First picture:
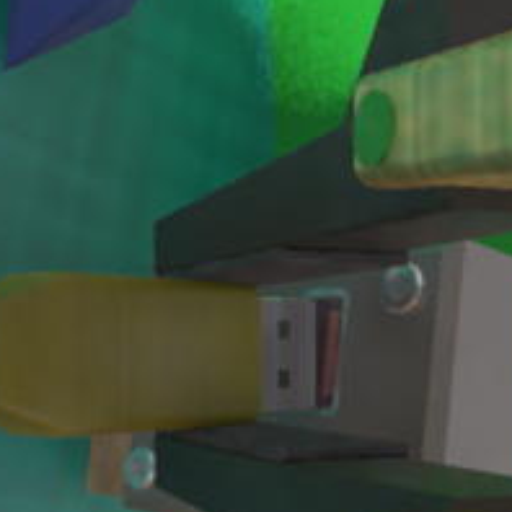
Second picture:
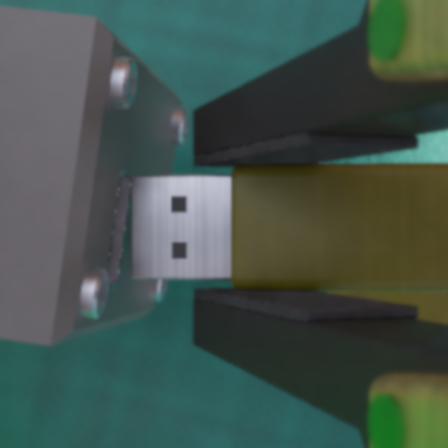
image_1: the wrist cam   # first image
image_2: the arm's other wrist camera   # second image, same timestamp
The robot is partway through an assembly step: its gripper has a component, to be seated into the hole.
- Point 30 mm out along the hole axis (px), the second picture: (376, 265)
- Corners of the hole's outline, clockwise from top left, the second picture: (121, 174), (131, 177), (116, 283), (106, 284)
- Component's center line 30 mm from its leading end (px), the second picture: (392, 227)

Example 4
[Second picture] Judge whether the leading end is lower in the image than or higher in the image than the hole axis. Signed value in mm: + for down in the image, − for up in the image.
-0.5

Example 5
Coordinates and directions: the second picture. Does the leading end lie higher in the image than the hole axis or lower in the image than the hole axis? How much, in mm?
Higher, 0.5 mm
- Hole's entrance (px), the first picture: (320, 351)
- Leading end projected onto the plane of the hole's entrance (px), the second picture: (122, 225)

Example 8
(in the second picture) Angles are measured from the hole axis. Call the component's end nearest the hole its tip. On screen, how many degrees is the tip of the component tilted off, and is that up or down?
8°, down

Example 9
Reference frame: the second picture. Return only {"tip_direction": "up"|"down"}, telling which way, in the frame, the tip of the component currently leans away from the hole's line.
{"tip_direction": "down"}
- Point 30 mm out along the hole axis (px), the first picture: (119, 307)
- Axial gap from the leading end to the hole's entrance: 1.5 mm
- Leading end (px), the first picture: (301, 354)

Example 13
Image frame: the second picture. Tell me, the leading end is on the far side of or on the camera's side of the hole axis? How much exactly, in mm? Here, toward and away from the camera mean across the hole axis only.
Far side, 1.5 mm
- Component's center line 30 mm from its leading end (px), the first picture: (96, 354)
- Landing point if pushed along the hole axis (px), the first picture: (309, 356)
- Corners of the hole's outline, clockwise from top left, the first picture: (308, 295), (344, 295), (332, 409), (296, 406)
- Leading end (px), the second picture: (134, 227)
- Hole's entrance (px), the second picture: (119, 229)
